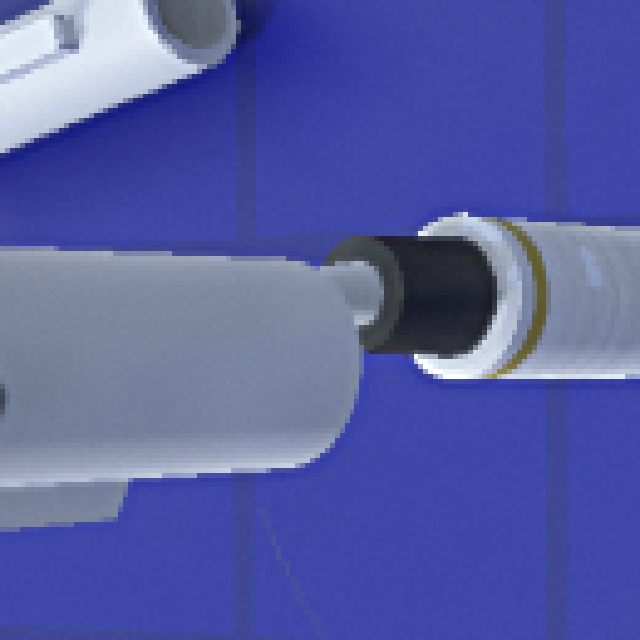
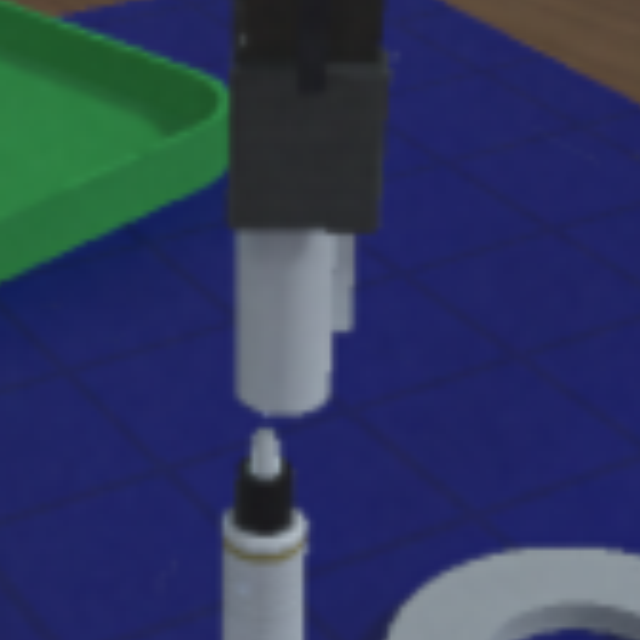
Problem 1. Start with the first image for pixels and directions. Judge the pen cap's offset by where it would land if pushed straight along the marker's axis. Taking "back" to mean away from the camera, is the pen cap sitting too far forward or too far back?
too far forward
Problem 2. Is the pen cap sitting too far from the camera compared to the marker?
No
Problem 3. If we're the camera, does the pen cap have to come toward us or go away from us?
away from us
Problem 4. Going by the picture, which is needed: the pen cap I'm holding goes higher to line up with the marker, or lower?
higher
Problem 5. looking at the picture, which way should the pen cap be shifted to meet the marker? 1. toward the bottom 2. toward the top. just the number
2
